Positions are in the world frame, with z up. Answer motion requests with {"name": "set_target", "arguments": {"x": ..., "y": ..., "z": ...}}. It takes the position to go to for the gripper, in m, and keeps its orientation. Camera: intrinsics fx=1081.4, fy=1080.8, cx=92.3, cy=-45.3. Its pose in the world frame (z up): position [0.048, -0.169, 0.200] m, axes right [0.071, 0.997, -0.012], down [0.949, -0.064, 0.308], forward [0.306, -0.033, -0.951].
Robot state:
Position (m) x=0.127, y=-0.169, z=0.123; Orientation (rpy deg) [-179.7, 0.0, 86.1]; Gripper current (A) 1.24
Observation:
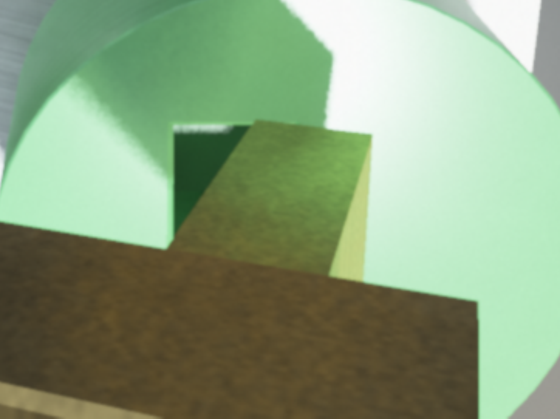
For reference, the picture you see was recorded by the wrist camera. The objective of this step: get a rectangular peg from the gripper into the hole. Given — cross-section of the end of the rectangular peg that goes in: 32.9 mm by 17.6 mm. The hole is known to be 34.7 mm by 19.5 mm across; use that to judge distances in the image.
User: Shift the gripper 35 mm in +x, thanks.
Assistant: {"name": "set_target", "arguments": {"x": 0.162, "y": -0.169, "z": 0.123}}
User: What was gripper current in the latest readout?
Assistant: 1.24 A
